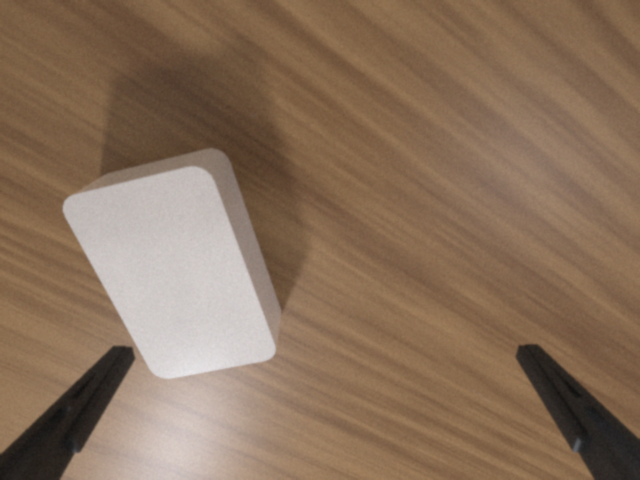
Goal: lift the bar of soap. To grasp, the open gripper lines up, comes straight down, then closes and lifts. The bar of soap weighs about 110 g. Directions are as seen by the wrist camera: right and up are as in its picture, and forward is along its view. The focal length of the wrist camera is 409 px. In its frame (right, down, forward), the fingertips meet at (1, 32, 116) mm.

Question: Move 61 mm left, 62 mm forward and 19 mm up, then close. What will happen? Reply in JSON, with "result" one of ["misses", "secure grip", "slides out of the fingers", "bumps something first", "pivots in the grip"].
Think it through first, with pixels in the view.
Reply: Open fingertips: (59, 268) and (307, 267)
Their height above the table: 10 mm
Way in: clear.
The fingers overlap it by 16 mm from their tips.
Width at the pads: 60 mm
Once gripped, the pads press on it about 10° from head-on.
Weight: about 110 g
Center of mass: (188, 269), 3 mm horizontally from the middle of where it's gripped
The pads can hold that.
Answer: {"result": "secure grip"}

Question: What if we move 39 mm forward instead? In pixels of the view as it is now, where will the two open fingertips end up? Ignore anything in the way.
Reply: (180, 323) and (465, 322)

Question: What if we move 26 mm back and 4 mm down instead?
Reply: (82, 403) and (572, 402)

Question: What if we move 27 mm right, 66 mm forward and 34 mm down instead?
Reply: (263, 386) and (506, 386)

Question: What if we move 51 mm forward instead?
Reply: (191, 316) and (455, 315)
